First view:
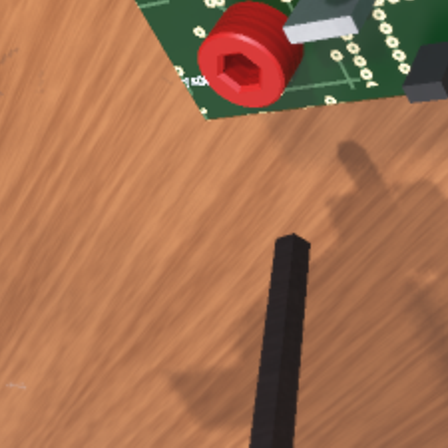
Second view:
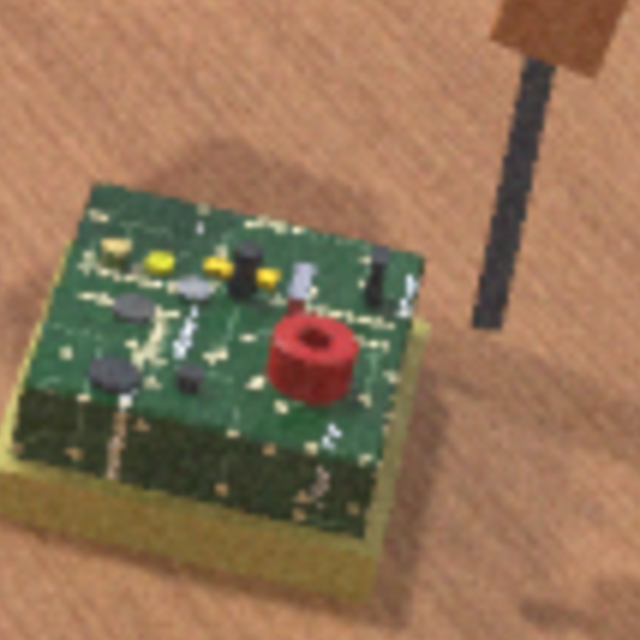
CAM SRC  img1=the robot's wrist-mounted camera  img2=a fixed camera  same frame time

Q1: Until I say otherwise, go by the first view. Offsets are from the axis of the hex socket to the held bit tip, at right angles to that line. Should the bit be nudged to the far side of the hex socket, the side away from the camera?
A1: No
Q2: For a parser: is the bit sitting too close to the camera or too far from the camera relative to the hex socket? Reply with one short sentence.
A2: It is too far from the camera.
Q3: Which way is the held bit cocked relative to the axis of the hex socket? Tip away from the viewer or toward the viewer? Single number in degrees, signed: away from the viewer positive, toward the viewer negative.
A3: 15.5
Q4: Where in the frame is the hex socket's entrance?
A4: x=239, y=72
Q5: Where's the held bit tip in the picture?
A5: x=292, y=247
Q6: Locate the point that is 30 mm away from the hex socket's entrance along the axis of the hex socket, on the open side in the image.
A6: x=131, y=241
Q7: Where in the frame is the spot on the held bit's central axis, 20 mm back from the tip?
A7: x=280, y=361
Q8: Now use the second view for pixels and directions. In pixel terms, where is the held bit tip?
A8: x=486, y=328
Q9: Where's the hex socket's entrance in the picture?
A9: x=316, y=336
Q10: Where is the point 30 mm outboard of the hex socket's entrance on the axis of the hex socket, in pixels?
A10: x=352, y=164
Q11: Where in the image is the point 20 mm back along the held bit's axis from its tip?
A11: x=513, y=195
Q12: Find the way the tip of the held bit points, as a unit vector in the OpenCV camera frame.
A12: [-0.16, 0.97, 0.19]
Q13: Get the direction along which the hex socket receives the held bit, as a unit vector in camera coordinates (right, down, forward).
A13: [-0.10, 0.86, 0.50]
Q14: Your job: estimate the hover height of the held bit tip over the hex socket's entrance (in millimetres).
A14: 8 mm
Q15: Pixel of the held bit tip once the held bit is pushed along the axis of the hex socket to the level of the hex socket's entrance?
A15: x=475, y=373
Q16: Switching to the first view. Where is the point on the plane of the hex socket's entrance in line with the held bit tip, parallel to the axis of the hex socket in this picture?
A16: x=313, y=204
